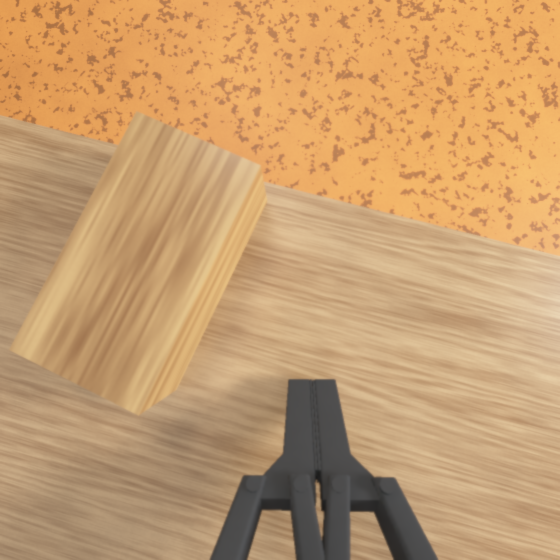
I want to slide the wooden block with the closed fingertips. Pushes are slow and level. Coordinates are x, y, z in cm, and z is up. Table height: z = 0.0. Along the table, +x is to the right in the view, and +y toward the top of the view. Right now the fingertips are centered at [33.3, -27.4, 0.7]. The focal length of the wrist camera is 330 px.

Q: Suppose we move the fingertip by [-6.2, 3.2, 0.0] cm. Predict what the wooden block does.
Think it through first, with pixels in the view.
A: The push goes from [311, 386] to [169, 311].
In the view, it goes mostly left.
The center of mass is at [158, 263]. Projected to the push's height, it's at [168, 268].
The push's line passes below the center of mass.
Pushing left, below the center of mass, turns it clockwise.
Answer: It slides, and turns clockwise by about 25° (seen from above).
